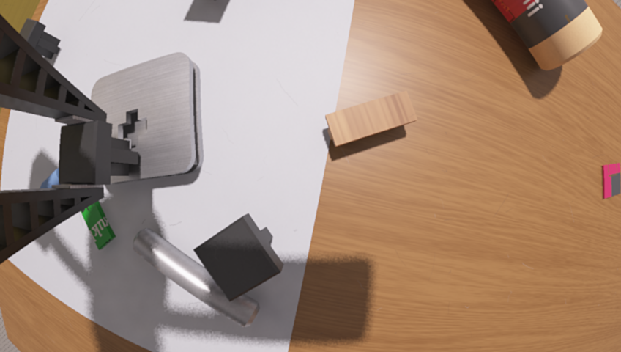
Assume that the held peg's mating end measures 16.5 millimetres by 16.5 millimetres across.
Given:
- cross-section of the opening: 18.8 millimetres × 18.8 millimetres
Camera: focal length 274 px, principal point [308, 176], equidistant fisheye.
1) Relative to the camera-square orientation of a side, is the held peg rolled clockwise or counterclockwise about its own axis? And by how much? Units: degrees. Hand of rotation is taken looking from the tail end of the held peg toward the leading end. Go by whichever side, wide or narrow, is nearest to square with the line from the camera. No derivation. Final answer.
6° counterclockwise
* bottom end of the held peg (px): [124, 158]
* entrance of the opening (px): [131, 128]
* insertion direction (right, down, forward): [0.03, 0.01, 1.00]
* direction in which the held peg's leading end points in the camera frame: [0.00, 0.00, 1.00]
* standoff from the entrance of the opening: 1.7 mm
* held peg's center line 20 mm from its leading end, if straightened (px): [96, 155]
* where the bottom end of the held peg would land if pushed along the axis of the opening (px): [126, 158]
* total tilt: 2°
